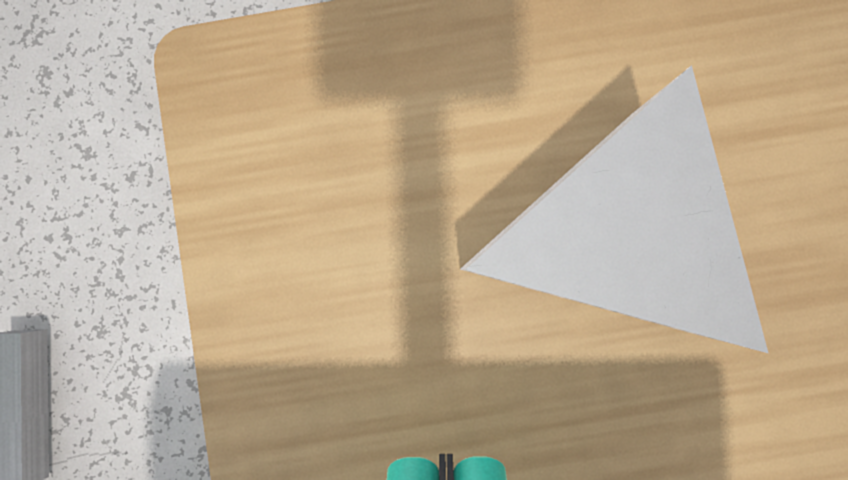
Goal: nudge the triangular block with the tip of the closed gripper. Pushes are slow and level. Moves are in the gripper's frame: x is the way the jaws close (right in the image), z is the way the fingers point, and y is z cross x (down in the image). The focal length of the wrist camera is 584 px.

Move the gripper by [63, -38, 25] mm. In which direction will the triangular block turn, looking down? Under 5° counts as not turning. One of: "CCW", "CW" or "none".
CCW

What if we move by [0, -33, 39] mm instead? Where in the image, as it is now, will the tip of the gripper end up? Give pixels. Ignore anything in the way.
[442, 253]

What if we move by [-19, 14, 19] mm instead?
[373, 445]
